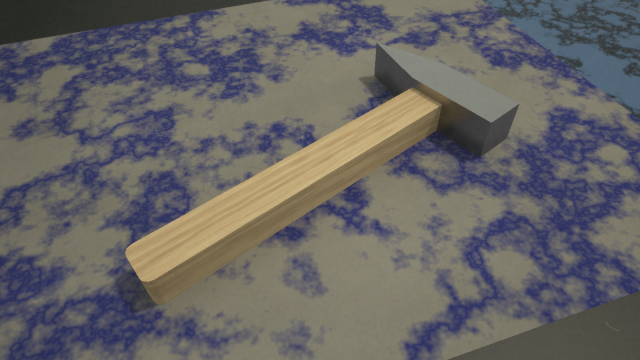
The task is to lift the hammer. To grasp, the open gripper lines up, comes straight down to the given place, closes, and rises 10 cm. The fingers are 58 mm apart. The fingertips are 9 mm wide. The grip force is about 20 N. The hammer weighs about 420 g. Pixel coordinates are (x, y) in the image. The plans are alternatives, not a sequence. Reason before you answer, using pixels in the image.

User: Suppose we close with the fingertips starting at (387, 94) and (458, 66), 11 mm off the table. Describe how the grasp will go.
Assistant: Way in: clear.
The fingers overlap it by 14 mm from their tips.
Width at the pads: 22 mm
Once gripped, the pads press on it about 15° from head-on.
Weight: about 420 g
Center of mass: (430, 106), 26 mm horizontally from the middle of where it's gripped
The pads can hold that.
Answer: It's held firmly, and lifts cleanly.

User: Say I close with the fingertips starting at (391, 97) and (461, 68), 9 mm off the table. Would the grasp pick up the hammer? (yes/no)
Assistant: Way in: clear.
The fingers overlap it by 16 mm from their tips.
Width at the pads: 23 mm
Once gripped, the pads press on it about 15° from head-on.
Weight: about 420 g
Center of mass: (430, 106), 25 mm horizontally from the middle of where it's gripped
The pads can hold that.
Answer: yes
